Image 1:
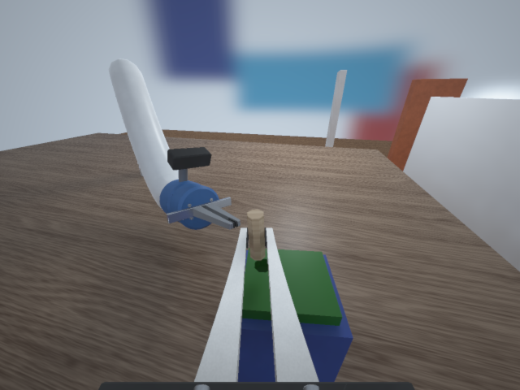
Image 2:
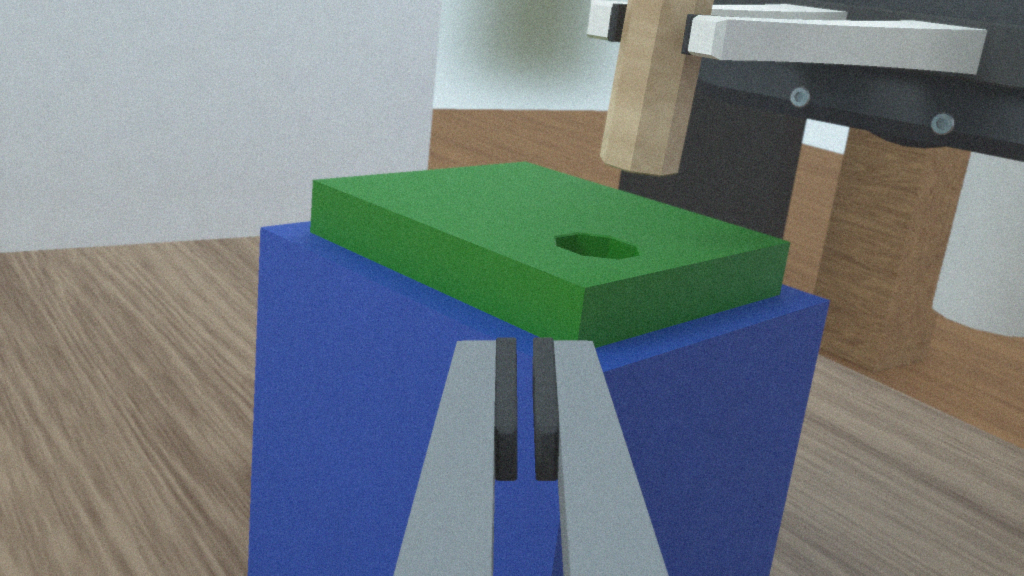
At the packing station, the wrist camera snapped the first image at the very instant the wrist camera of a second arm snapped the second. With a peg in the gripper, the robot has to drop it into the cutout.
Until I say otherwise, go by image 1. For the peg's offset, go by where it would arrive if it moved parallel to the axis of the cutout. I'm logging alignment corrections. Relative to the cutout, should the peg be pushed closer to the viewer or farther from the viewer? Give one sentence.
It should be pushed farther from the viewer.
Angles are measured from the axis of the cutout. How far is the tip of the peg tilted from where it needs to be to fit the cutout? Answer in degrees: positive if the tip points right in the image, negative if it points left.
+3°
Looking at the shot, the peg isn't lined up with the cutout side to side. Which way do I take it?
Right
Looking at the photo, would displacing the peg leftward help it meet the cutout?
No
